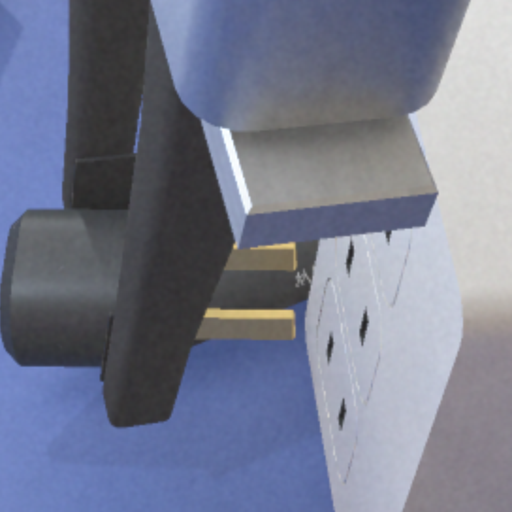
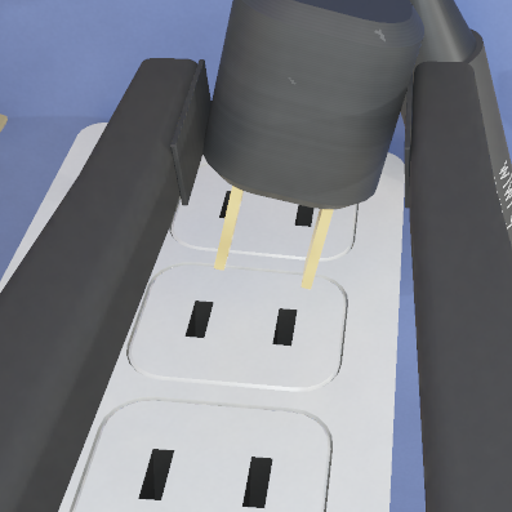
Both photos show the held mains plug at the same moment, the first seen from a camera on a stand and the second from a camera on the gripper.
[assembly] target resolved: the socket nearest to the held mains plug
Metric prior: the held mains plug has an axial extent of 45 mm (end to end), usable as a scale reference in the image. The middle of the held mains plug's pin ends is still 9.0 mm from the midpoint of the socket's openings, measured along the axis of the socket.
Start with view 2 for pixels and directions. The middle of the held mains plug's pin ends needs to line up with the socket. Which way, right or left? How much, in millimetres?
3.0 mm left
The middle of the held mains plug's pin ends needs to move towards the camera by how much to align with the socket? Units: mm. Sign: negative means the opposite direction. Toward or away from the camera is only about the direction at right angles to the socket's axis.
2.2
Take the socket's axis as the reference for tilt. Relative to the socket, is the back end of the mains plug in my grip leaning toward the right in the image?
Yes
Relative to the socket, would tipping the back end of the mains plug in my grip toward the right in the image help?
No
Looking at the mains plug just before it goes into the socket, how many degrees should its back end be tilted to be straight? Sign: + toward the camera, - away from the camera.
+4.7°
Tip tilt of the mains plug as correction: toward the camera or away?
As correction, the tip should be tilted 4.7° away from the camera.
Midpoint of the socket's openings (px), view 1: x=356, y=291
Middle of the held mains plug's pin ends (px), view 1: x=295, y=290
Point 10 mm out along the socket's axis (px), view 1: x=293, y=296
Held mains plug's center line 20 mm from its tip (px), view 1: x=167, y=288
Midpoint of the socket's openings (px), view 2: x=242, y=322
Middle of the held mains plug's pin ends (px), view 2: x=264, y=268
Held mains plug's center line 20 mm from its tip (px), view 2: x=294, y=153
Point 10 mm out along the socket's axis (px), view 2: x=243, y=272
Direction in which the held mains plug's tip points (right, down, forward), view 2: [-0.28, 0.85, 0.45]
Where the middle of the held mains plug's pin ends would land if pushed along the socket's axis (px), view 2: x=263, y=312
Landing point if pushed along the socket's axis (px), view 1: x=351, y=286
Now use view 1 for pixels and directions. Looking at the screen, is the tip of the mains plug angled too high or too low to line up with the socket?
Too low
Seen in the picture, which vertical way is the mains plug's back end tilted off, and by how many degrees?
Up, 4.5°
